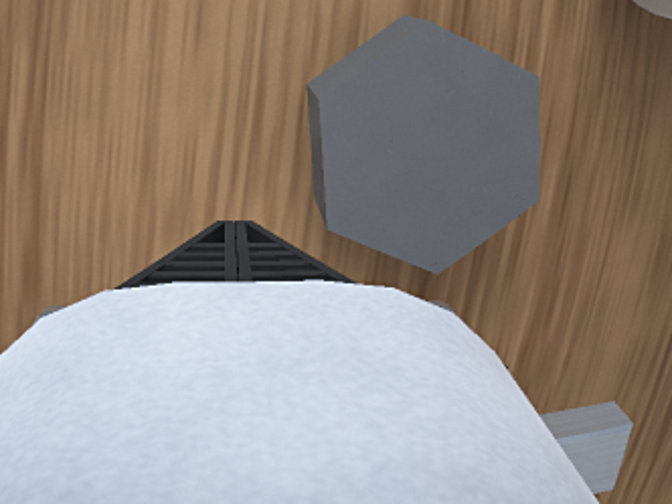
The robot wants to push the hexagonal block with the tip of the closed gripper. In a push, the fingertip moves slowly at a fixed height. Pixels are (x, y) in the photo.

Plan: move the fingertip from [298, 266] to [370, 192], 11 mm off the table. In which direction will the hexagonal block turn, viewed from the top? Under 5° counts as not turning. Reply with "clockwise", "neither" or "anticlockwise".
neither
